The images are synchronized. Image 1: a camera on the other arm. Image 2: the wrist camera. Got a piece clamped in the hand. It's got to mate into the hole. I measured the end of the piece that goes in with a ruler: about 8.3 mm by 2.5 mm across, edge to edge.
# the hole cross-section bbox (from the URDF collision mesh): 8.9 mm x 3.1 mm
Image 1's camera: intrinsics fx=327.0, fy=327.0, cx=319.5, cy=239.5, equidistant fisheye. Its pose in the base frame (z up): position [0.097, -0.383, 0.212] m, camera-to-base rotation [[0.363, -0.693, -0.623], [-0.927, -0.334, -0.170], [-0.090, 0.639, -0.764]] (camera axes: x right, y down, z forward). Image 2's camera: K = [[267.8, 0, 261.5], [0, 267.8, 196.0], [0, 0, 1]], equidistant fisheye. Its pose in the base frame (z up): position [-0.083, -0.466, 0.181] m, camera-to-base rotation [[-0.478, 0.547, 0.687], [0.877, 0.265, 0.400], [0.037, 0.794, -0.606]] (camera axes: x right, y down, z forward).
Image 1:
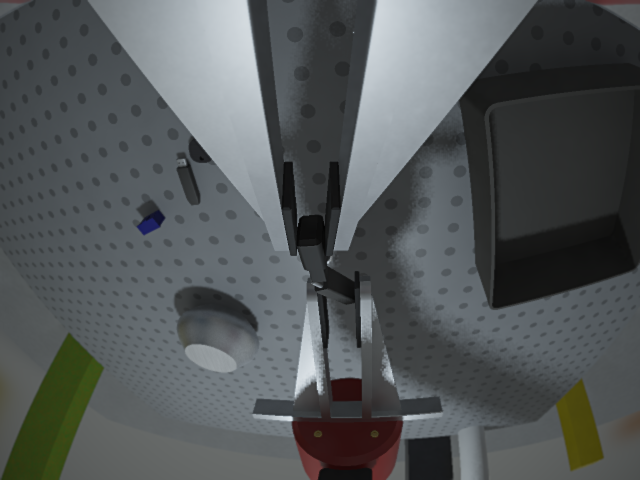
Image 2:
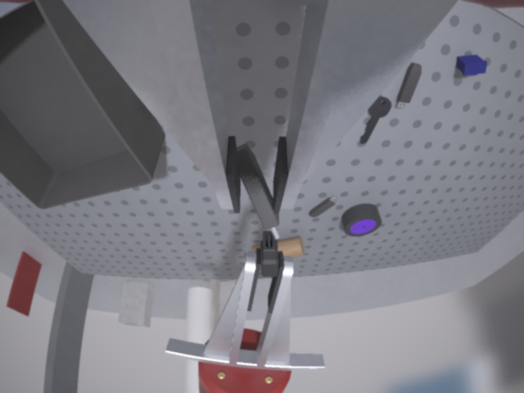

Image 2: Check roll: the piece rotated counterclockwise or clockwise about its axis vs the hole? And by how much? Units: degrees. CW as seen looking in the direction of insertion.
0 degrees

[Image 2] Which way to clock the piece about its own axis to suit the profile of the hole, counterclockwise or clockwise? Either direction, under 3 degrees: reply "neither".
neither

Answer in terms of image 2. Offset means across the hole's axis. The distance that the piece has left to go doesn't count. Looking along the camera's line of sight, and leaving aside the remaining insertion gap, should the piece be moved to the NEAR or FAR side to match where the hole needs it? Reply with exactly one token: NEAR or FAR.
NEAR

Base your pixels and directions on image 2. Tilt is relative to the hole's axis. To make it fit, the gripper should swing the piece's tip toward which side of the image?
Left

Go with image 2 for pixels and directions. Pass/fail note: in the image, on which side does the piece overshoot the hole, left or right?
Right

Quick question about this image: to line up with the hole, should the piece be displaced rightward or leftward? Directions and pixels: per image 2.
It should be displaced leftward.

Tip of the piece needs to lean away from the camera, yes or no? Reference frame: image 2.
Yes

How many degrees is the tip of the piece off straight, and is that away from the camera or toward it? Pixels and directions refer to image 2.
18°, toward the camera
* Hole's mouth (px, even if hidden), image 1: (320, 270)
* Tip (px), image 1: (312, 274)
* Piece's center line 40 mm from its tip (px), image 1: (352, 294)
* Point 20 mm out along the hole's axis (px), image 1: (327, 298)
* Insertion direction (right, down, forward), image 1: [-0.16, -0.67, -0.72]
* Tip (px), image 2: (277, 233)
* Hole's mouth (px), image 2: (269, 240)
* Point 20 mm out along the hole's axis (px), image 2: (268, 210)
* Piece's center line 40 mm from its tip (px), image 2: (242, 153)
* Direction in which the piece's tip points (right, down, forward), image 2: [0.37, 0.84, 0.40]
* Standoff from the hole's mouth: 3.4 mm
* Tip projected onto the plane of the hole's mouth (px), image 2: (277, 238)
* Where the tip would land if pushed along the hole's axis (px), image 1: (310, 269)
